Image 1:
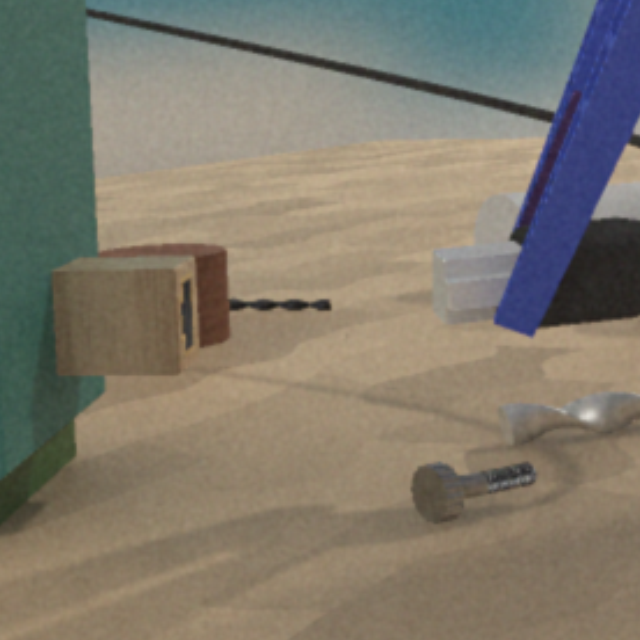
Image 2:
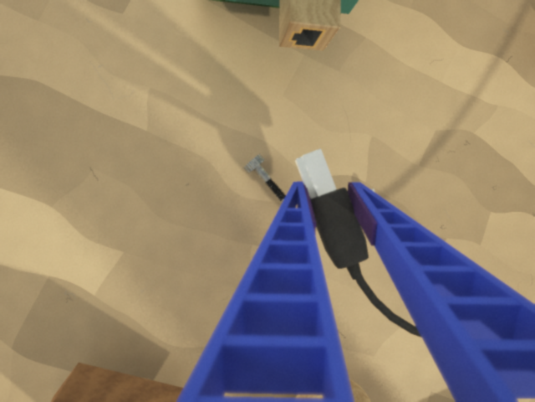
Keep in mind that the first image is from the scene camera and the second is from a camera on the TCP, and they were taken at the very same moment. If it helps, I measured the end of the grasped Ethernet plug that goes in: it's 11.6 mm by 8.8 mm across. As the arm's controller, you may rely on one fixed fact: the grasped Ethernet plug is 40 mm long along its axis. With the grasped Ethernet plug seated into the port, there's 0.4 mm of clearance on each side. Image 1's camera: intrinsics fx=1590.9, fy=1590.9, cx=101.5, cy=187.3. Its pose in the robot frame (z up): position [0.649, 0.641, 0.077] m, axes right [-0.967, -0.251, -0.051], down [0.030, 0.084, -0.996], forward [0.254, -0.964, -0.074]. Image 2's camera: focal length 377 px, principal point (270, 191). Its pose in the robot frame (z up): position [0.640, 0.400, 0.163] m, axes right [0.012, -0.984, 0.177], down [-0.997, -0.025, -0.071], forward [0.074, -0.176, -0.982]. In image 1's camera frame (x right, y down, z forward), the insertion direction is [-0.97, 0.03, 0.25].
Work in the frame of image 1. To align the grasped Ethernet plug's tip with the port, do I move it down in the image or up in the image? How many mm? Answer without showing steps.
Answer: down, 4.2 mm
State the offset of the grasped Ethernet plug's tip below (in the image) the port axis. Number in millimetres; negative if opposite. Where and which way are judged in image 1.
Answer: -4.2
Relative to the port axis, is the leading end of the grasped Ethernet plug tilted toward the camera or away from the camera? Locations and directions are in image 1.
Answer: toward
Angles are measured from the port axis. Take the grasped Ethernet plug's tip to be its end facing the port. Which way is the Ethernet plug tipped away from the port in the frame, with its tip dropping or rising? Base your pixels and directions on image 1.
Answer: dropping
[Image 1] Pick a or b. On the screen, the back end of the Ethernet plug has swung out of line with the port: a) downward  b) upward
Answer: b
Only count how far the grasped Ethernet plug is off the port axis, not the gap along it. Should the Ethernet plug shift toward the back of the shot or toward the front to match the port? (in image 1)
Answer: Toward the back
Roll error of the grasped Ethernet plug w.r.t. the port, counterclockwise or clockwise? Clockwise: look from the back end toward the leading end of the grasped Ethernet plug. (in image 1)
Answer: counterclockwise
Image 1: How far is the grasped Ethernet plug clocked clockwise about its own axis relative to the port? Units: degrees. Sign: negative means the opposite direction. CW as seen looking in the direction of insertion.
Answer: -11
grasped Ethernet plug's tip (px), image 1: (438, 287)
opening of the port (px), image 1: (188, 314)
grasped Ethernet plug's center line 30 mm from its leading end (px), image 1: (604, 269)
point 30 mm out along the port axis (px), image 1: (356, 312)
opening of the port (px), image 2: (308, 38)
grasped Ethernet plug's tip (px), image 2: (309, 154)
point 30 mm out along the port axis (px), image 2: (307, 117)
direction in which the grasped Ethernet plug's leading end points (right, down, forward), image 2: [-0.35, -0.93, 0.04]
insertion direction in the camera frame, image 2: [0.01, -1.00, 0.07]
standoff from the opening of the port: 44.3 mm
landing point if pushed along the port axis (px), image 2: (310, 32)
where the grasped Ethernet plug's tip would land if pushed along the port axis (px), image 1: (186, 290)
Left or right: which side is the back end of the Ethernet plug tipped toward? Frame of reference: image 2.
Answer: Right
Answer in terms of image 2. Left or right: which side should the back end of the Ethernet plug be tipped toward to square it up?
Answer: Left
